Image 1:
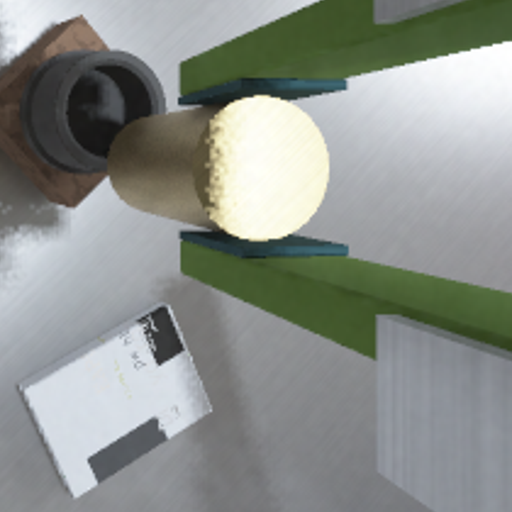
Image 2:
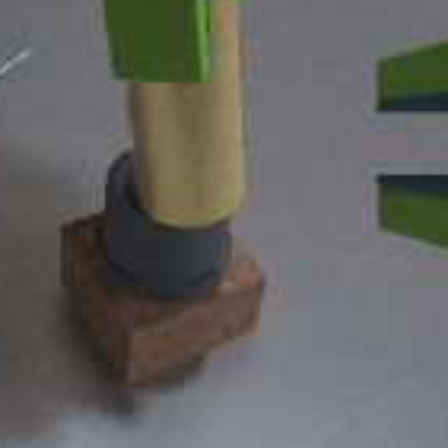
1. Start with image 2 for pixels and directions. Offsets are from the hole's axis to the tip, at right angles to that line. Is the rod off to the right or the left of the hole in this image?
The right
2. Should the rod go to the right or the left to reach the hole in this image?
The left
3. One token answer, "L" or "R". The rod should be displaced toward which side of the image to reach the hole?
L
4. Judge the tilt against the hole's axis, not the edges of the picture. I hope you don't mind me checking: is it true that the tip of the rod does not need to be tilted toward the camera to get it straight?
Yes
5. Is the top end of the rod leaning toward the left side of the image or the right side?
Left side
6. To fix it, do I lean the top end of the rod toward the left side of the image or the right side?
Right side
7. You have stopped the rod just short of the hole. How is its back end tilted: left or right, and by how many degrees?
Left, 10°
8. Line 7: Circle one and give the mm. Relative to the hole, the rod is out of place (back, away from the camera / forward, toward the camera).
Forward, toward the camera, 16.1 mm
